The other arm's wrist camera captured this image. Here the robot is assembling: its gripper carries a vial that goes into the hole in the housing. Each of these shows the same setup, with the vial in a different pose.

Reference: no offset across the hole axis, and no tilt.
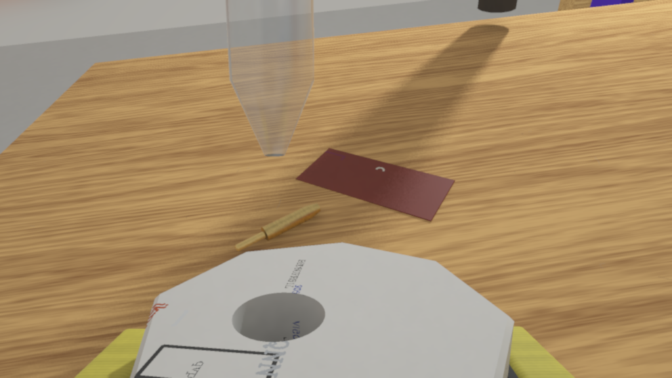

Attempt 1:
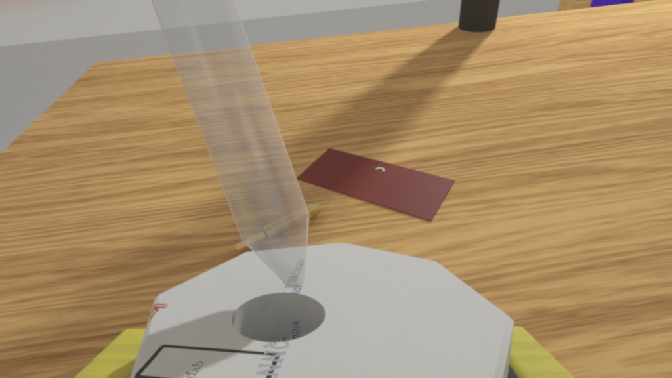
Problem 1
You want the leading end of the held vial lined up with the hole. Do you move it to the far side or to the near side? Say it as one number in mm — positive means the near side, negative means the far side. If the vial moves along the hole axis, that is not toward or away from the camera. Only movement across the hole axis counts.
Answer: 3.1
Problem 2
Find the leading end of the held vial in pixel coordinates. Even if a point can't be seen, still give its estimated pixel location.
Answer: (296, 283)
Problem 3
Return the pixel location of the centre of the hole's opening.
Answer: (279, 314)
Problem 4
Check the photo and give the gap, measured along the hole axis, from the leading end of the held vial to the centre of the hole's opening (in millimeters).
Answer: 2.7

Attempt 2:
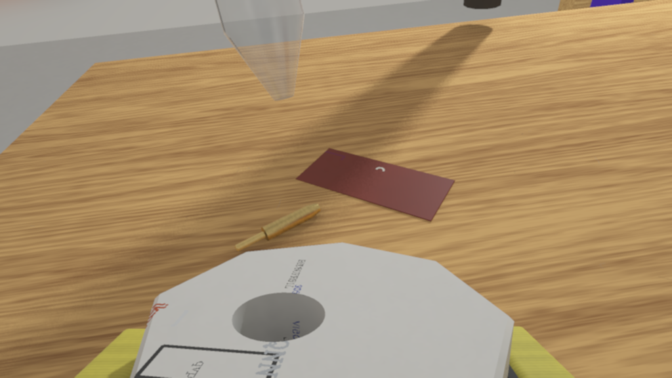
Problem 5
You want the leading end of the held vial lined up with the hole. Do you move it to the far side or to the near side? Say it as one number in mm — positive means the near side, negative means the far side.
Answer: 1.1
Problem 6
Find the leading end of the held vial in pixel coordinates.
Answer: (284, 98)
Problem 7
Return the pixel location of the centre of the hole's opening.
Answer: (279, 314)
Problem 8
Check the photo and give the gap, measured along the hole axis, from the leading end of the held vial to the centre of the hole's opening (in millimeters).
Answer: 28.0

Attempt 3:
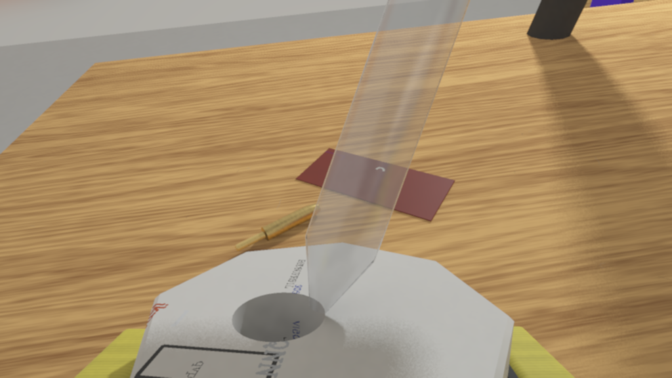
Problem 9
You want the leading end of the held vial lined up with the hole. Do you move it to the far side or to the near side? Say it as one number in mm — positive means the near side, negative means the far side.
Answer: -0.7
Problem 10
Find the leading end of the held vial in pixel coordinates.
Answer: (318, 308)
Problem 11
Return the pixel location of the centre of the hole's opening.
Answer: (279, 314)
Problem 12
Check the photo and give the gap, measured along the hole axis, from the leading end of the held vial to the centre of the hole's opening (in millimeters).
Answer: 1.0

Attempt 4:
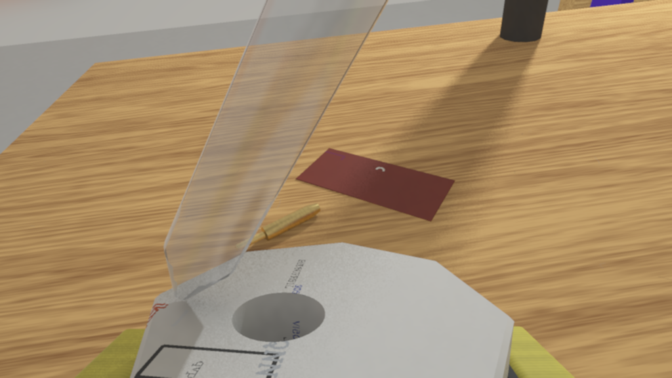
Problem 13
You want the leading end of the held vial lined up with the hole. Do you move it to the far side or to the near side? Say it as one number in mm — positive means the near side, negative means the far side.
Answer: 7.2
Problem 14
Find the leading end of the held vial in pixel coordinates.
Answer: (182, 292)
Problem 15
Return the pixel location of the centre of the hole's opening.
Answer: (279, 314)
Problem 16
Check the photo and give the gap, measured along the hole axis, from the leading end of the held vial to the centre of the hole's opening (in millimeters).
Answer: 1.3

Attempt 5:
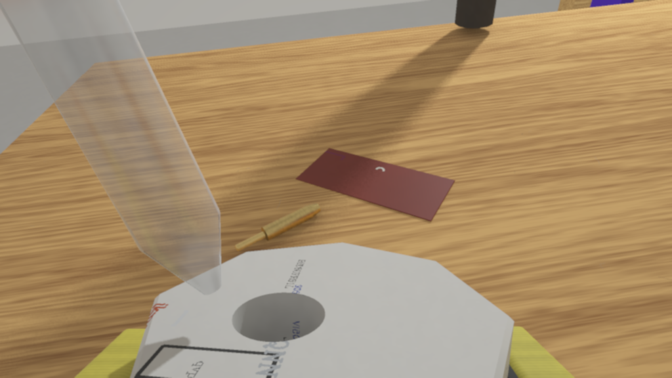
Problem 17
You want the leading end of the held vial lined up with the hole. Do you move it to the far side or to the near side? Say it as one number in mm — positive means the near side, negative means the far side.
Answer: -0.6
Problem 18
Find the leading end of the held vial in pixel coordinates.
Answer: (212, 288)
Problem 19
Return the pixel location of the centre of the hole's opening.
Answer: (279, 314)
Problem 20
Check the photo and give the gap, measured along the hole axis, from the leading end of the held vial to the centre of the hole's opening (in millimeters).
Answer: 5.0

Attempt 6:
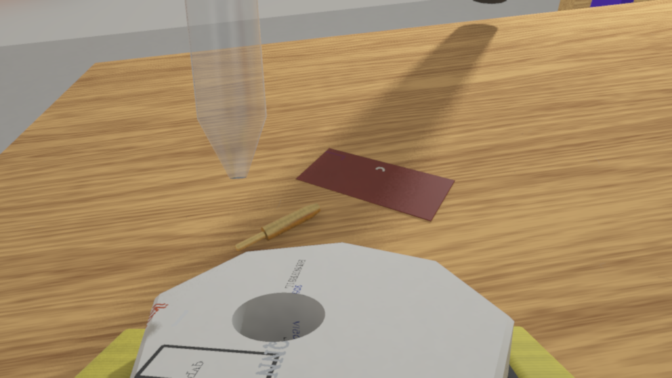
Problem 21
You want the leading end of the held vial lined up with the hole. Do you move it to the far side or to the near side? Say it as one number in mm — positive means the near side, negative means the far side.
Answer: 10.4
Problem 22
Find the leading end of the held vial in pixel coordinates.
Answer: (238, 177)
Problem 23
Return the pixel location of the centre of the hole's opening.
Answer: (279, 314)
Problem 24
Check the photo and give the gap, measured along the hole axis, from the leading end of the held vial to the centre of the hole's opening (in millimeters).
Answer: 16.6

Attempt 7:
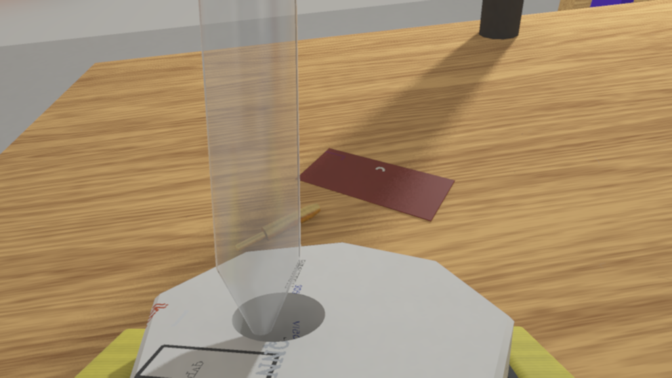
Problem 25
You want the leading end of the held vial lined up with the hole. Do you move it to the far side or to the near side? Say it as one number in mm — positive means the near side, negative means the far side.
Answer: -4.4
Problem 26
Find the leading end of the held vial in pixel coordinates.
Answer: (261, 329)
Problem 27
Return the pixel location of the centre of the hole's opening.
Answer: (279, 314)
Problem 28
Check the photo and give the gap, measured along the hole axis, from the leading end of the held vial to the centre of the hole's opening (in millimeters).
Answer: 0.7
